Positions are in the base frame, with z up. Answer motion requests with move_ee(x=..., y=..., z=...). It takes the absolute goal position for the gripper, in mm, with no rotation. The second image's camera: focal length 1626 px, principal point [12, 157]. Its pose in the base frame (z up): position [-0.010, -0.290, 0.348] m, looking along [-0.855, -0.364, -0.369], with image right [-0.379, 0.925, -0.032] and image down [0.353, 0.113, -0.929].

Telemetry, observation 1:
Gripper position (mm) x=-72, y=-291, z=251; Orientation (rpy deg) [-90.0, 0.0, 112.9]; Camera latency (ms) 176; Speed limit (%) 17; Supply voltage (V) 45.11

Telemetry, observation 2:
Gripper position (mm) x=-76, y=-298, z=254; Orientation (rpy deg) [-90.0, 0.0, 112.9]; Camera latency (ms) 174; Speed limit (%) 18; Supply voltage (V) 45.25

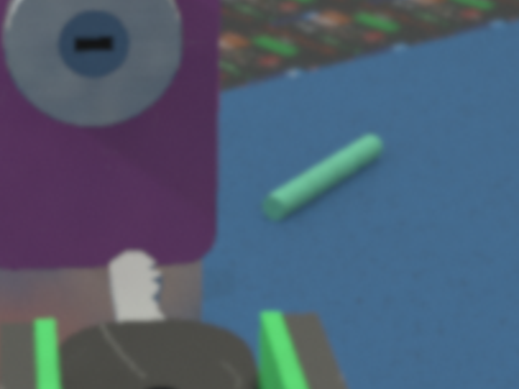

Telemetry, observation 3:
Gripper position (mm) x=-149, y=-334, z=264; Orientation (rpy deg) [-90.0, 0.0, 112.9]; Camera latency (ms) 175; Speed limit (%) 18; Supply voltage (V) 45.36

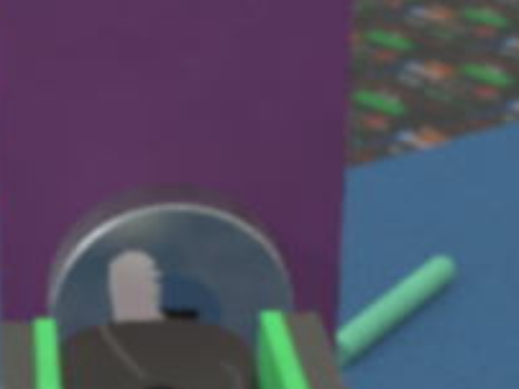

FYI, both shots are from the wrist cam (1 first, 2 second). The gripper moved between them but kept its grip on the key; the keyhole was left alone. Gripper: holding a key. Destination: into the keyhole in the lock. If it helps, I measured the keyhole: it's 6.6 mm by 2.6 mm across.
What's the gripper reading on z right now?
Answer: 264 mm

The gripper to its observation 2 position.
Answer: move_ee(x=-76, y=-298, z=254)
